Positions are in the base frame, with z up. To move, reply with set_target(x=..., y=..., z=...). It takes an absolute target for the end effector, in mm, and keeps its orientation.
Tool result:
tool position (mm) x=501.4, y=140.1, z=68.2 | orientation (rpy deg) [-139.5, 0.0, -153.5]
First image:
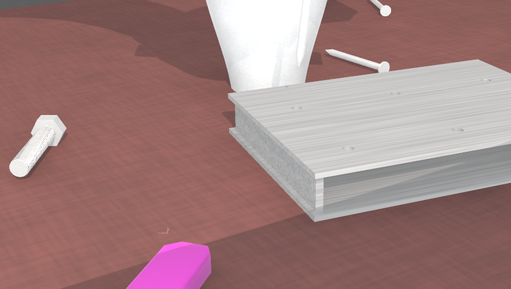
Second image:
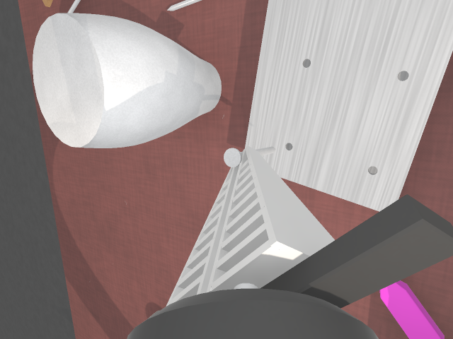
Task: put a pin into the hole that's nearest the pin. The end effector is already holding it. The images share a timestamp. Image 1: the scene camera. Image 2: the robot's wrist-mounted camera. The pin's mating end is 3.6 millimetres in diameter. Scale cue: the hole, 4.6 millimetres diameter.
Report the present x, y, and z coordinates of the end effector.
x=501.4, y=140.1, z=68.2
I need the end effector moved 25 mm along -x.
set_target(x=476.4, y=140.1, z=68.2)
